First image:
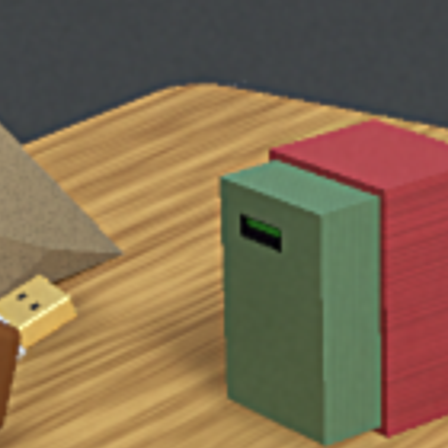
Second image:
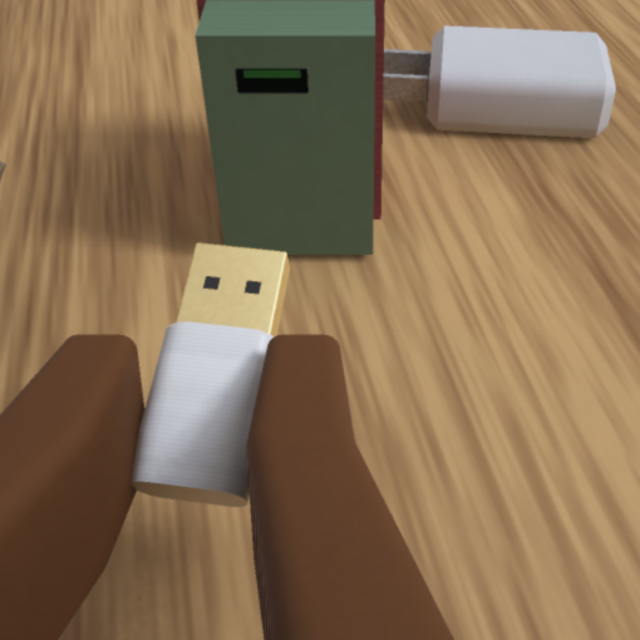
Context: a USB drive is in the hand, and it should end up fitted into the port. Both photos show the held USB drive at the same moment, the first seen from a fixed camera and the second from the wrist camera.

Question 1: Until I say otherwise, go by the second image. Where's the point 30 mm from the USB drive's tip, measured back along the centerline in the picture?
[193, 479]

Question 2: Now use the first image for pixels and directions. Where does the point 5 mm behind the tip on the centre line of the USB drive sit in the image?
[35, 309]

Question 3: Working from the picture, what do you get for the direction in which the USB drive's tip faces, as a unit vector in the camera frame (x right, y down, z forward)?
[0.83, -0.52, 0.22]

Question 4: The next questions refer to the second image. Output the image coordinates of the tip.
[243, 254]

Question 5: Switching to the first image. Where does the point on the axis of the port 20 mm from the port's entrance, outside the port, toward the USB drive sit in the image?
[176, 258]

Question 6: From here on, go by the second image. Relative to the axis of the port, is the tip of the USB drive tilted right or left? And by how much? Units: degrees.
right, 3 deg

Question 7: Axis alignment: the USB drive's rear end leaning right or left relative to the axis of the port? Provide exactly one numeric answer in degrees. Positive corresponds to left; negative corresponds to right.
+3

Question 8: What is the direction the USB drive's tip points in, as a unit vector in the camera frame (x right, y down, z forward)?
[0.13, -0.89, 0.45]

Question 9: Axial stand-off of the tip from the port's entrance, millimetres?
46.3 mm

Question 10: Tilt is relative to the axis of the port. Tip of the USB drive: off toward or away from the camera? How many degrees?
Toward, 22°

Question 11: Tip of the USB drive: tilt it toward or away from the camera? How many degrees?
Away, 22°

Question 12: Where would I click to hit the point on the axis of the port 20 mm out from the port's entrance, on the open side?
[261, 145]

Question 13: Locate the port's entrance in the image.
[272, 81]

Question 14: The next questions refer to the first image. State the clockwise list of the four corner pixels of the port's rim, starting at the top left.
[239, 212], [281, 229], [281, 253], [240, 236]

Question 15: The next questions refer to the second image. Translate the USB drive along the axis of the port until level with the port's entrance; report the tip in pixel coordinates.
[271, 81]

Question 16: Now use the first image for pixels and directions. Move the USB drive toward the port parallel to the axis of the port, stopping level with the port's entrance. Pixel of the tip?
[260, 232]

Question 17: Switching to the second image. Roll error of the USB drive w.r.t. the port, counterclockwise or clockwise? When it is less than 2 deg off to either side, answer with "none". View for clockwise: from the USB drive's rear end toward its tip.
none

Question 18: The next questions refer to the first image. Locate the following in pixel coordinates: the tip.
[58, 294]

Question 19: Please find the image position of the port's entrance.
[260, 232]

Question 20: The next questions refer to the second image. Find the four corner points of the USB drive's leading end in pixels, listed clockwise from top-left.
[195, 241], [287, 251], [290, 268], [202, 258]

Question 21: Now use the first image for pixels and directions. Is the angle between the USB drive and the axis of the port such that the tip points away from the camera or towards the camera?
towards
